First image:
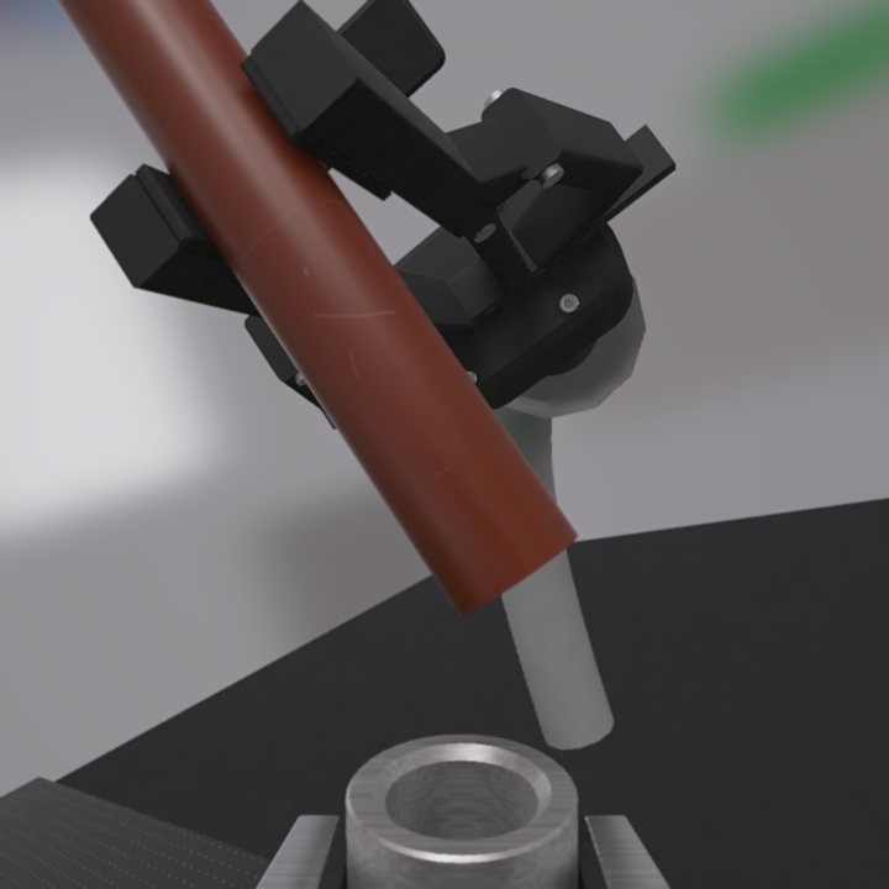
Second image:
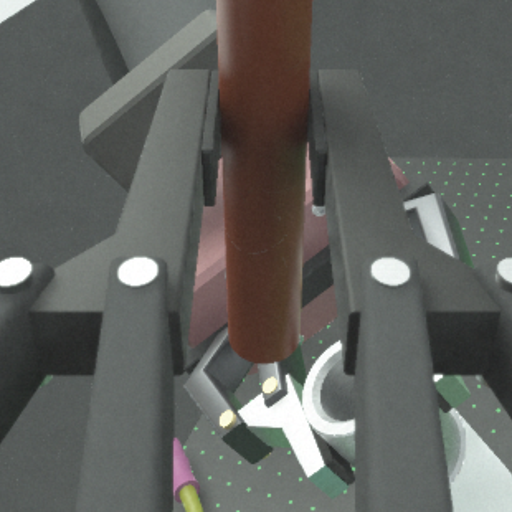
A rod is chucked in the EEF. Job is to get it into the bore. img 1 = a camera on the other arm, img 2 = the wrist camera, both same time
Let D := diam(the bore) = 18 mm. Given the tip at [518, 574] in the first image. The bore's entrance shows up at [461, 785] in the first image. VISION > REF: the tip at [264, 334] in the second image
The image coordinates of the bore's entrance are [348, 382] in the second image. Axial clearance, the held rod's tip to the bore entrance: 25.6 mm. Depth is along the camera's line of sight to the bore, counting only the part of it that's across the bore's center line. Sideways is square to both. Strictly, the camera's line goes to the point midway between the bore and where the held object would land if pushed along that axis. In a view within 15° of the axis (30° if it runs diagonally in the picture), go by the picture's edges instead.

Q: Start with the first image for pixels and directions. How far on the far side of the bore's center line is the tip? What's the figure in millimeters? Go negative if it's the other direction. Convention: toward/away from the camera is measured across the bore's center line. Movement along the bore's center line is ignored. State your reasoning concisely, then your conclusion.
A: The first image: tip at [518, 574], bore at [461, 785]
The second image: tip at [264, 334], bore at [348, 382]
Let g be the gap along the axis, d the offset away from the first image's camera, and s the offset to the right in the first image
s ≈ 6.7 mm
In the first image it looks 21.7 mm out along the axis: 0.87 g + 0.48 d - 0.02 s = 21.7
In the second image it looks 20.3 mm out along the axis: 0.71 g - 0.68 d + 0.2 s = 20.3
Solving: g = 25.7 mm, d = -1.1 mm
Final answer: -1.1
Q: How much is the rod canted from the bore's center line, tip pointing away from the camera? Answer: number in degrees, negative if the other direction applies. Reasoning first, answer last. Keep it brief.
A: If it were straight, the rod would be seen about 76° from end-on
It's seen about 85° from end-on
Its rear end leans 85 - 76 = 9° away from the camera, so its tip points toward the camera
Final answer: -9
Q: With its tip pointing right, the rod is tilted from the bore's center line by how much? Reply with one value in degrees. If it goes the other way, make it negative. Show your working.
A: Tip at [518, 574]
50 mm back along its center line: [284, 226]
If it were straight, that would be at [516, 121]
The difference has a component of 240.2 px left
At about 8.64 px/mm, that's 240.2 / 8.64 = 27.8 mm
Its rear end leans asin(27.8 / 50) = 34° that way, so its tip points right
Final answer: 34
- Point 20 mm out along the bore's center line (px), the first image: [459, 619]
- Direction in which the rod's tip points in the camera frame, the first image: [0.56, 0.82, -0.11]
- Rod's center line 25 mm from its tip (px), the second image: [264, 251]
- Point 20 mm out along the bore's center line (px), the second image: [302, 335]
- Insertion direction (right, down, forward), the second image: [0.57, 0.70, 0.43]
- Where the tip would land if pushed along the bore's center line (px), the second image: [324, 394]
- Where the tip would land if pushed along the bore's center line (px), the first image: [519, 792]
